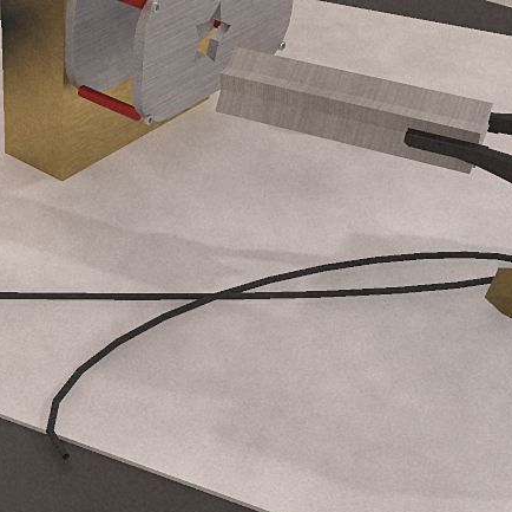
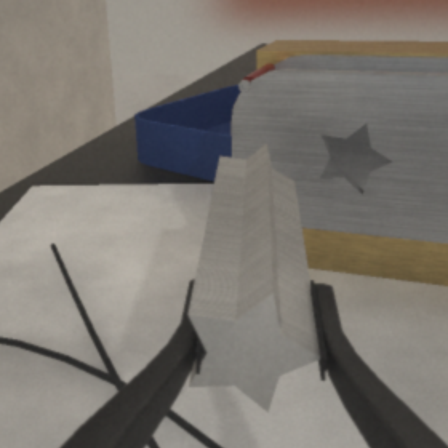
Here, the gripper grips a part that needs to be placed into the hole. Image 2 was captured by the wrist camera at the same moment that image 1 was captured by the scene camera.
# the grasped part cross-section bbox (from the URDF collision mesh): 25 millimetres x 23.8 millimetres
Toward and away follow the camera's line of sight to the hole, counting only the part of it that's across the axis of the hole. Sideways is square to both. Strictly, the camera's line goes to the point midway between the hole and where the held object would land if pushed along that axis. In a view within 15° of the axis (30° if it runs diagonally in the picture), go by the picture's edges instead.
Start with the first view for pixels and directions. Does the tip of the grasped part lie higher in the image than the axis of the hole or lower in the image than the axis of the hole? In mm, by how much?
Lower, 13.9 mm

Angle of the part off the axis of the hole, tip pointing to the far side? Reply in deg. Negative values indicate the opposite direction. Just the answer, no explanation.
-13

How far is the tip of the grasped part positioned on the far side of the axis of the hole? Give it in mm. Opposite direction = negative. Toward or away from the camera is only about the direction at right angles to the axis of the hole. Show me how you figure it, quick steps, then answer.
The first view: tip at [227, 81], hole at [211, 35]
The second view: tip at [253, 180], hole at [352, 158]
Let g be the gap along the axis, d the offset away from the first view's camera, and s the offset downward in the first view
s ≈ 13.9 mm
In the first view it looks 12.0 mm out along the axis: 0.86 g + 0.52 d - 0.01 s = 12.0
In the second view it looks -26.1 mm across the axis (right is positive): 0.98 d - 0.2 s = -26.1
Solving: g = 28.5 mm, d = -23.8 mm
Answer: -23.8
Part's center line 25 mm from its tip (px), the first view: [291, 96]
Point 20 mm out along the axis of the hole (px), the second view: [344, 177]
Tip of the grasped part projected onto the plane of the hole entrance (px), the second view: [274, 154]
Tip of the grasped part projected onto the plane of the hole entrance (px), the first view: [168, 58]

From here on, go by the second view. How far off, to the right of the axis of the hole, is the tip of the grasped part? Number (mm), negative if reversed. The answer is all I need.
-24.2

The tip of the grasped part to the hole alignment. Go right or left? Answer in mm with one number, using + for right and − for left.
24.2

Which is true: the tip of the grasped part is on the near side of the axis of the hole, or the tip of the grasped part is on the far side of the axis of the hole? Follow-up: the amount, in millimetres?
Far side, 13.3 mm

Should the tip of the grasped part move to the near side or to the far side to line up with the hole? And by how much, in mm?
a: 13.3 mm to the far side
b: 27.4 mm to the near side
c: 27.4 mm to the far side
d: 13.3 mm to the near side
d
